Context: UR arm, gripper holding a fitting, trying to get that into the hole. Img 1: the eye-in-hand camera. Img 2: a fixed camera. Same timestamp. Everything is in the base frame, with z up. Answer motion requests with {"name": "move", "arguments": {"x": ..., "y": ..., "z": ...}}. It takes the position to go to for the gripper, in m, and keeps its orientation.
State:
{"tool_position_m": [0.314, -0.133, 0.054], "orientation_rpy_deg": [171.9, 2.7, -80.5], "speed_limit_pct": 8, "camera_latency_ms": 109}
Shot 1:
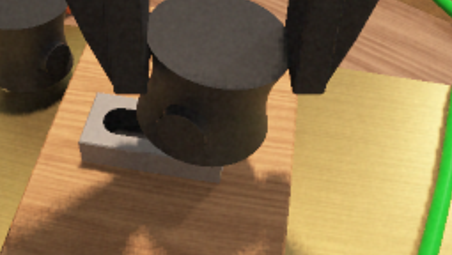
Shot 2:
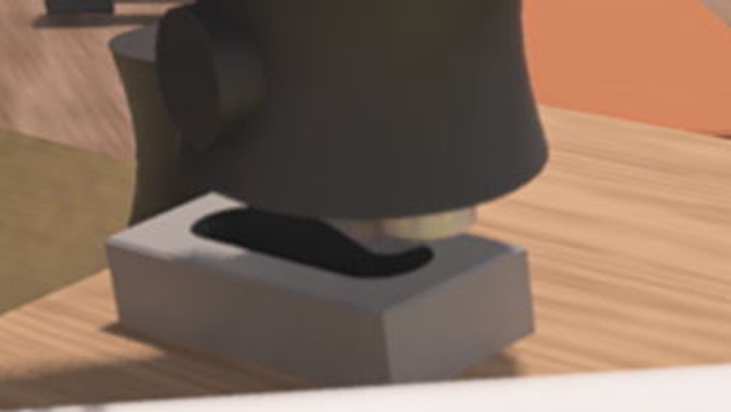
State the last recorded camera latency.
109 ms

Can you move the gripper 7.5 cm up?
{"name": "move", "arguments": {"x": 0.314, "y": -0.133, "z": 0.129}}
